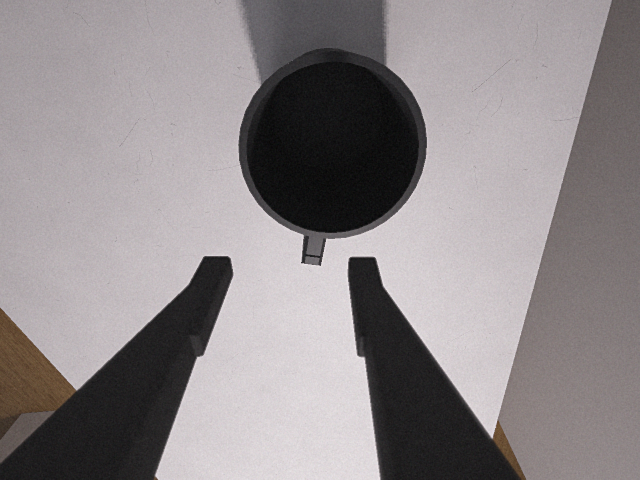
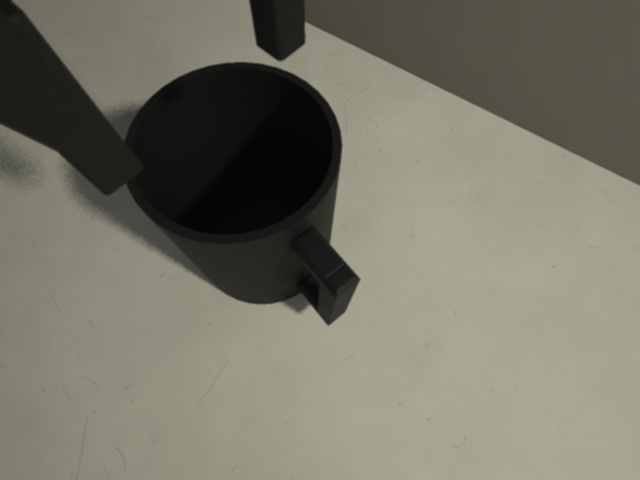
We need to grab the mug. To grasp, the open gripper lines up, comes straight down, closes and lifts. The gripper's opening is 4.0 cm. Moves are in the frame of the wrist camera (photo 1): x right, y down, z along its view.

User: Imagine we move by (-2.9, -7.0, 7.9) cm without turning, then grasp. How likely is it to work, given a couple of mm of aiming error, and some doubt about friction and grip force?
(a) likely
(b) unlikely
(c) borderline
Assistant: a

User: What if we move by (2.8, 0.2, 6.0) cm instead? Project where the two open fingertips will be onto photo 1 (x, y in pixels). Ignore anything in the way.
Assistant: (314, 261) and (389, 261)

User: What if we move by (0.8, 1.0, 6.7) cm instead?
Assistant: (280, 273) and (351, 274)

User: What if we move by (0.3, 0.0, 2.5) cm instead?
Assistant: (255, 261) and (349, 261)

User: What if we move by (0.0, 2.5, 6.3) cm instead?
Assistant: (264, 302) and (337, 303)
